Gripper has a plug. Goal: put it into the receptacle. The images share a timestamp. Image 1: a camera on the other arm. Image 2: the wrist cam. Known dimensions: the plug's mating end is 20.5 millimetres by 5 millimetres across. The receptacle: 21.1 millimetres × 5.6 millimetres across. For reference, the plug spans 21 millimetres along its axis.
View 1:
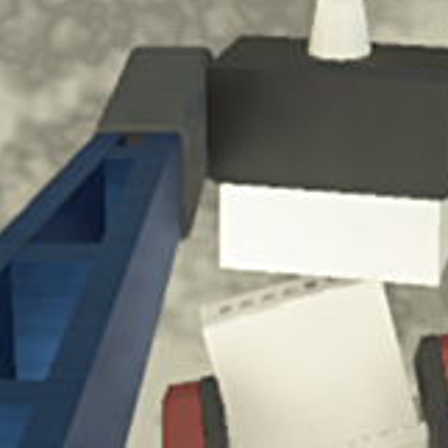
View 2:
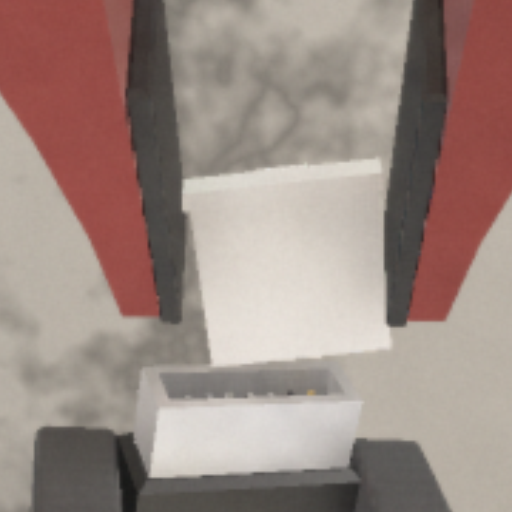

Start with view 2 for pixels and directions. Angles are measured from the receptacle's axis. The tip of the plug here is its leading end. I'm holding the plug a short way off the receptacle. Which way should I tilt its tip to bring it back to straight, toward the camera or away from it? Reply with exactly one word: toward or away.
away
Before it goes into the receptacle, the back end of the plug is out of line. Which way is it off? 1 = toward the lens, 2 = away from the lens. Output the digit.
2
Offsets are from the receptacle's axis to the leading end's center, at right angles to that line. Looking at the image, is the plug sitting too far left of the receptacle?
No
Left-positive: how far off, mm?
-5 mm
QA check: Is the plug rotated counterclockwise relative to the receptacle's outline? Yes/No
No
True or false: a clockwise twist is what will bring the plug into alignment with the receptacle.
False
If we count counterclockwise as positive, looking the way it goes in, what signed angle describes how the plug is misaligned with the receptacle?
-17°
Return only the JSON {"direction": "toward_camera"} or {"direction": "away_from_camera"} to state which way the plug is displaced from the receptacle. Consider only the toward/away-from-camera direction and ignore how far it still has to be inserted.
{"direction": "away_from_camera"}
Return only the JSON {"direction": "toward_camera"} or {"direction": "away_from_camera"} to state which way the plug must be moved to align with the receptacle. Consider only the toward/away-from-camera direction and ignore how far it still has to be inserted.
{"direction": "toward_camera"}
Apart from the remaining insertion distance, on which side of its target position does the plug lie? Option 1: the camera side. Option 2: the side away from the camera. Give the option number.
2
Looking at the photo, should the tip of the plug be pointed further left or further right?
It should be pointed further left.
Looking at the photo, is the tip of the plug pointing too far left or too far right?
It's pointing too far right.
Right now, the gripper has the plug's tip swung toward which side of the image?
Right
